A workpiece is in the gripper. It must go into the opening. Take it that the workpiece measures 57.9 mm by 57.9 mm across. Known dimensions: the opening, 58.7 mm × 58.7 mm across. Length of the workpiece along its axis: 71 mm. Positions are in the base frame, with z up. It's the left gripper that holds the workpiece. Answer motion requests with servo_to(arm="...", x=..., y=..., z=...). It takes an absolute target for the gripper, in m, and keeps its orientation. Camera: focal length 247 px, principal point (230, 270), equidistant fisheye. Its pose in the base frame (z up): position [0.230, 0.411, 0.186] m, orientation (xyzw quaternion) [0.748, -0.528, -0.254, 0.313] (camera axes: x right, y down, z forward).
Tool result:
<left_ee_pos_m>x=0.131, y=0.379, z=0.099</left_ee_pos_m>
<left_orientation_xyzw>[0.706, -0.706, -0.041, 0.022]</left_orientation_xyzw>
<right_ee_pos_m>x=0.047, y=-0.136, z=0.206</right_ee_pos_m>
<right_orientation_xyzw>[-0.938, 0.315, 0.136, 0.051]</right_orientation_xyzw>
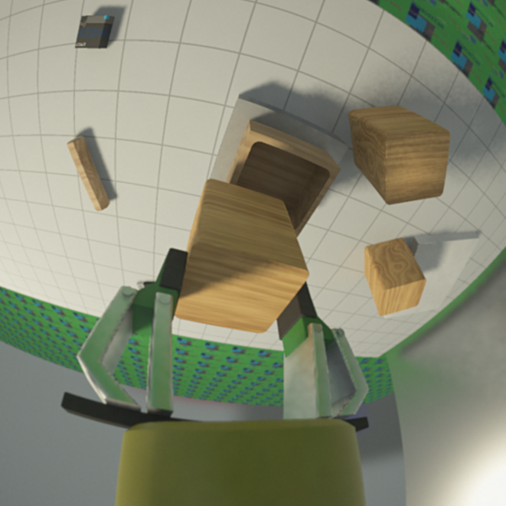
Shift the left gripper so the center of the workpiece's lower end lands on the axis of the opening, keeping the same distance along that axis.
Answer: servo_to(arm="left", x=0.163, y=0.357, z=0.099)
